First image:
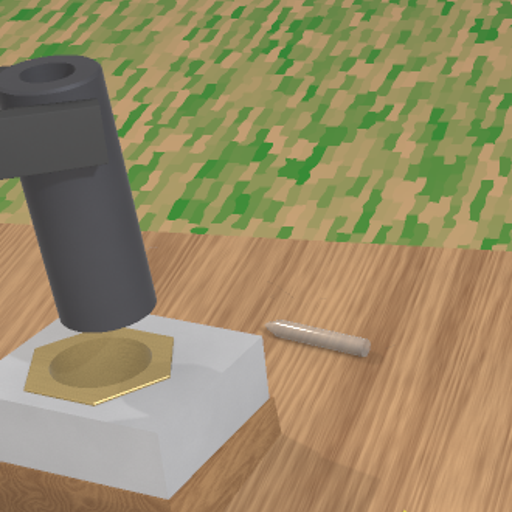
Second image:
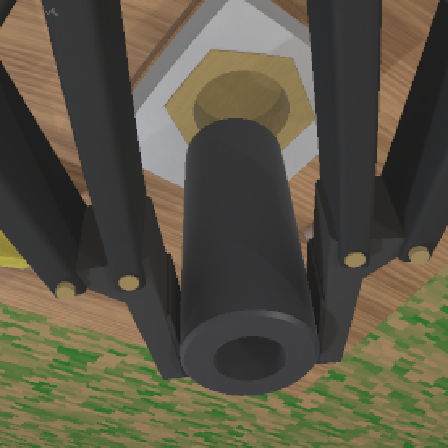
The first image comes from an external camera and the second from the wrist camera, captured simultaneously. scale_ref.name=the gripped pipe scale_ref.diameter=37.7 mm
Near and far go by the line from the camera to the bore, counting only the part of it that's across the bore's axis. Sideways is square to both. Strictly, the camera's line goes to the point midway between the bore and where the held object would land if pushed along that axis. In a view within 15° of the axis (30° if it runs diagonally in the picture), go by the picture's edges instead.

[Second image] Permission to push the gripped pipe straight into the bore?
No. Swing the gripped pipe's rear end 4° to the far side, pivoting on its tip. Shift the gripped pipe 5.6 mm right and 6.0 mm to the near side. Then guide it straight in.
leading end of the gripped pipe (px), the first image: (108, 307)
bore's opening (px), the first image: (101, 361)
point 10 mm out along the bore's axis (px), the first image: (97, 341)
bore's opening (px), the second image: (241, 111)
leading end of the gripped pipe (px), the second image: (233, 158)
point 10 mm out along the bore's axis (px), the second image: (243, 123)
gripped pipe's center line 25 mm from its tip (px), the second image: (236, 194)
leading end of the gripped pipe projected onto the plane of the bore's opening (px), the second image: (229, 124)
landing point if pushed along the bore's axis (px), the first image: (118, 365)

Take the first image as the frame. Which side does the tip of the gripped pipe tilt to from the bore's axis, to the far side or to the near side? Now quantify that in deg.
1° to the far side

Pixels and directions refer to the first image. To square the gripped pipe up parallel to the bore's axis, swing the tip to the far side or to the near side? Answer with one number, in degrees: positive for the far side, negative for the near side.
-1
